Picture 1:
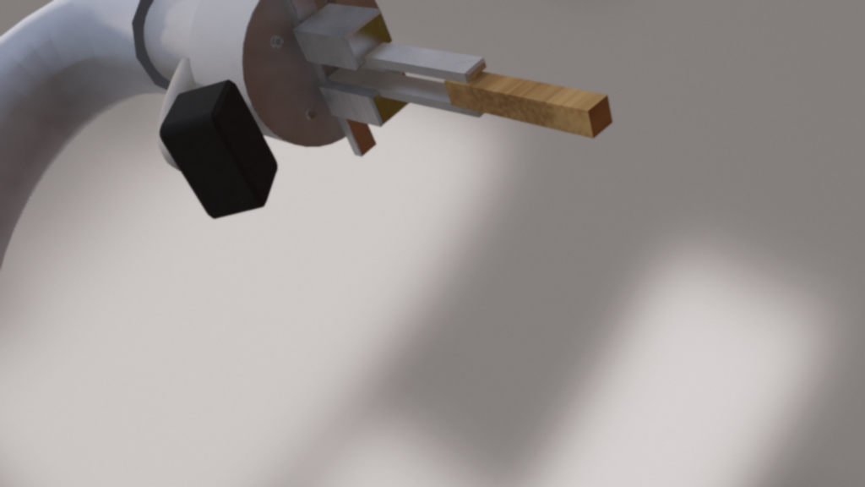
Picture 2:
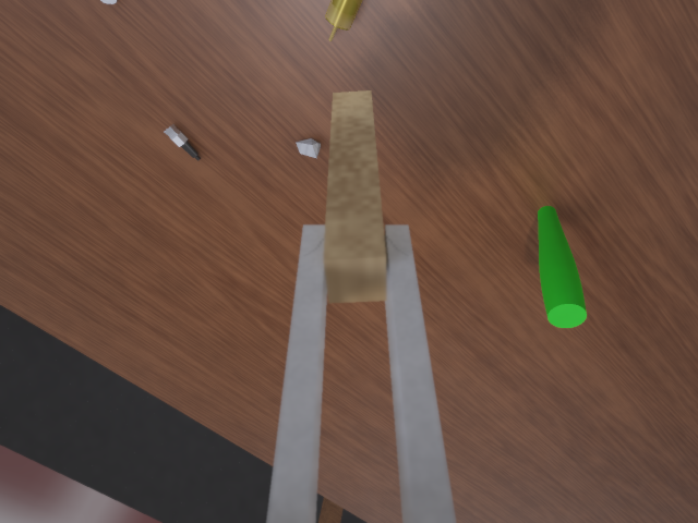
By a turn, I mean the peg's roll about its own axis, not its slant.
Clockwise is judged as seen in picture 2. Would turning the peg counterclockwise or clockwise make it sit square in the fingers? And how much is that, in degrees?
clockwise, 4°

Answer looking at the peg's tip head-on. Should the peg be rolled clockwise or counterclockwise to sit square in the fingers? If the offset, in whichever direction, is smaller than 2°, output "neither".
counterclockwise
